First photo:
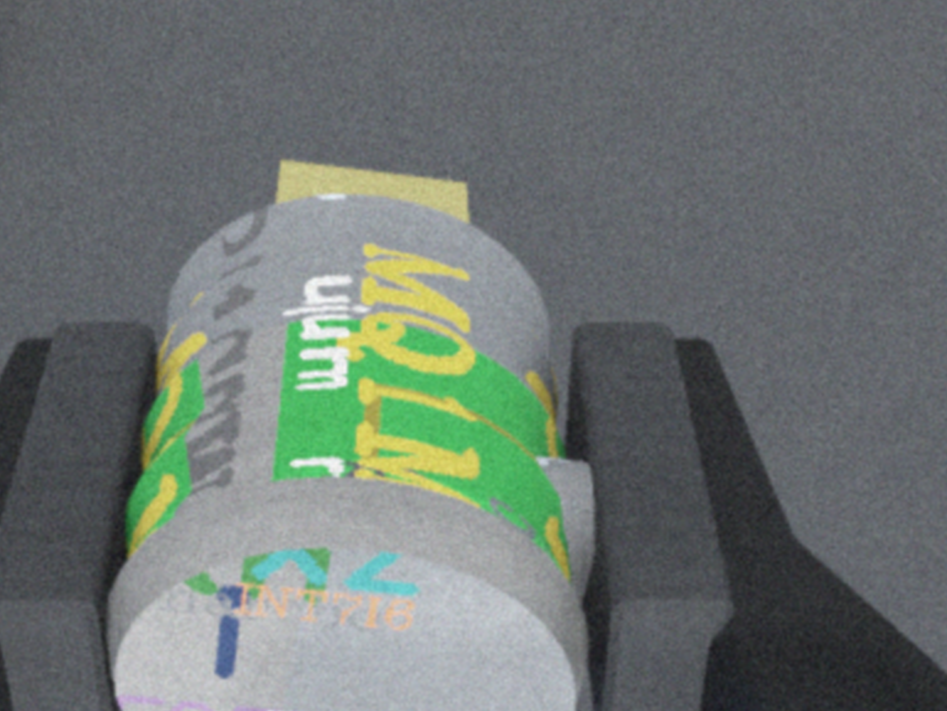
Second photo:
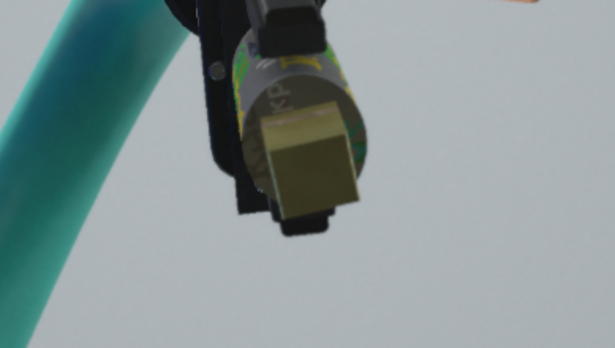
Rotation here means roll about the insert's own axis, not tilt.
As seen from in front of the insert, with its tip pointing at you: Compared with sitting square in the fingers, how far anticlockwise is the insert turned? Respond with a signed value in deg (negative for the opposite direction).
8
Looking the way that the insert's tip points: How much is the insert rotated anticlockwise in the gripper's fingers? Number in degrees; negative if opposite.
-8
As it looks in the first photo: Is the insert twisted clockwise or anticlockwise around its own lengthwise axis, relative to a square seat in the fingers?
Clockwise
